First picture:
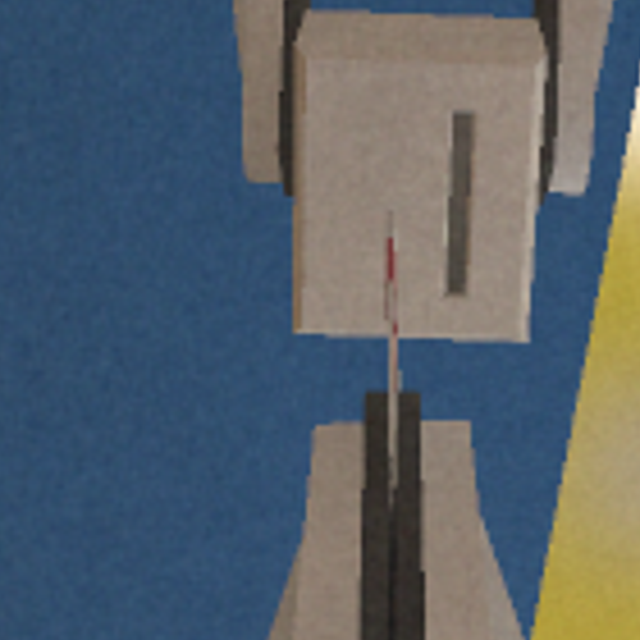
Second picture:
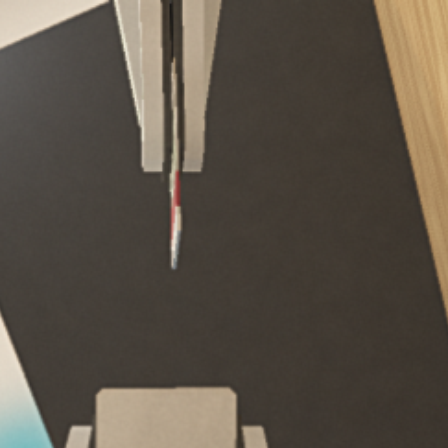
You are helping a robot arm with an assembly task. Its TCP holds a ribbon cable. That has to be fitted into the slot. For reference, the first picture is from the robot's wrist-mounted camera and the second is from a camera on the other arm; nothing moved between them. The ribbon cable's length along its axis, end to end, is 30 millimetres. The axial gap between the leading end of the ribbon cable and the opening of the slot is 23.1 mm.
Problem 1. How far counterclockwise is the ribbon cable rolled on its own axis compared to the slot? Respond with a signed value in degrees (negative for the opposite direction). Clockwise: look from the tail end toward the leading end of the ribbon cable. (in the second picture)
+4
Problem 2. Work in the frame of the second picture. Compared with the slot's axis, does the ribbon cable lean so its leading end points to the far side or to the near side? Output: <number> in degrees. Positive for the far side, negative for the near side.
-13
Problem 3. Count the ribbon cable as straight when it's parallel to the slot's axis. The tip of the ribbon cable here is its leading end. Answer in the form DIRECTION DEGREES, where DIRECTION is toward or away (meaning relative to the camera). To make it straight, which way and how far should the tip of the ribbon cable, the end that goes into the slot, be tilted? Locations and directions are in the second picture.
away 13
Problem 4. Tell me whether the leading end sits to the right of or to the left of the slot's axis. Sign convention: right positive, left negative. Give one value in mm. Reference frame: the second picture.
+5
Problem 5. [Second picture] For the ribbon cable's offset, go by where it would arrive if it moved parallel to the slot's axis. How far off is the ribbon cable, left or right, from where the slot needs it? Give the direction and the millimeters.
5 mm right
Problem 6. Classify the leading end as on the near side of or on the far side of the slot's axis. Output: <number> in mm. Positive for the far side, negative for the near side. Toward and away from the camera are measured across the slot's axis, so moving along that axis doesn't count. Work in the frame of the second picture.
0
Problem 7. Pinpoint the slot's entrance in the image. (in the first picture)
(459, 206)
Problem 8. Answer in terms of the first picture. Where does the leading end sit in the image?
(392, 297)
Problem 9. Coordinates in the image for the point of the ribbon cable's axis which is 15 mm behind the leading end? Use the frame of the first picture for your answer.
(393, 414)
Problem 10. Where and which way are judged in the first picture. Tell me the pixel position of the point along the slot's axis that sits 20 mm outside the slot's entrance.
(463, 280)
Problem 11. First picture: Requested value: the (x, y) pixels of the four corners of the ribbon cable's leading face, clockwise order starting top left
(386, 210), (393, 210), (399, 379), (392, 379)
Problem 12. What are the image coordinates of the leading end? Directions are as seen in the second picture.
(176, 250)
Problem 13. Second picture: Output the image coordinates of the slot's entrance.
(144, 391)
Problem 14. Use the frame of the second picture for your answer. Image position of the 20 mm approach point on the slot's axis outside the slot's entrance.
(144, 269)
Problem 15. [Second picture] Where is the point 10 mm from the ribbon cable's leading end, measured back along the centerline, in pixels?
(174, 194)
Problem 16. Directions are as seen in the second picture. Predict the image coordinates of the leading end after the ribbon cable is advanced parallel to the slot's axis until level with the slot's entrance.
(176, 391)
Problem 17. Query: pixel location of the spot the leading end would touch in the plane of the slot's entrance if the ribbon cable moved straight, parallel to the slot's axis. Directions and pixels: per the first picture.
(396, 209)
